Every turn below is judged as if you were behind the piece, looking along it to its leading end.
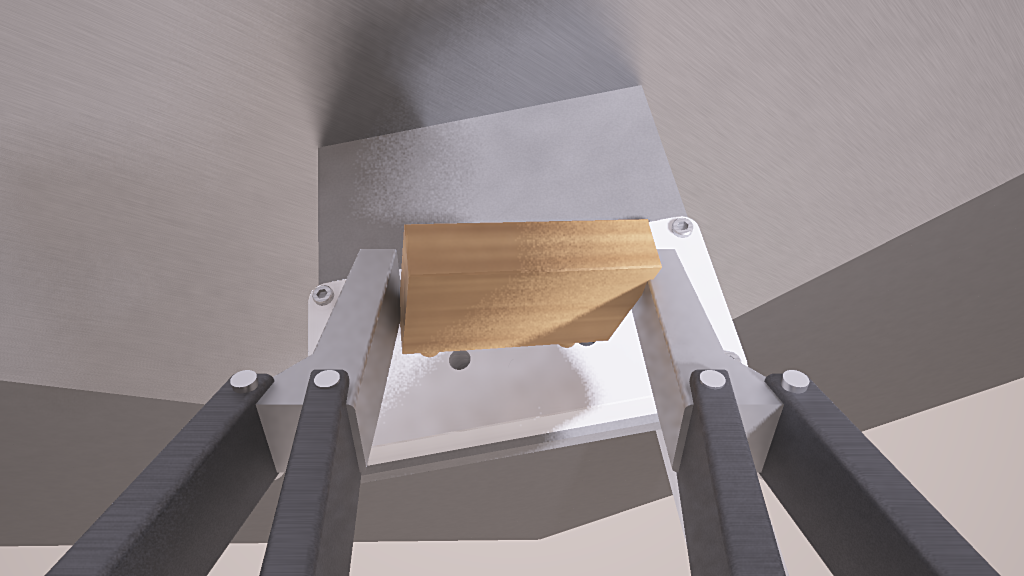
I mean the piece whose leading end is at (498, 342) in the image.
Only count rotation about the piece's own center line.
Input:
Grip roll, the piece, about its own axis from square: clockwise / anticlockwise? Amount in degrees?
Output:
anticlockwise, 8.6 degrees

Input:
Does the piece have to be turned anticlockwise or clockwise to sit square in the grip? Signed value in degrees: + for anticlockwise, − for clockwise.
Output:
-8.6
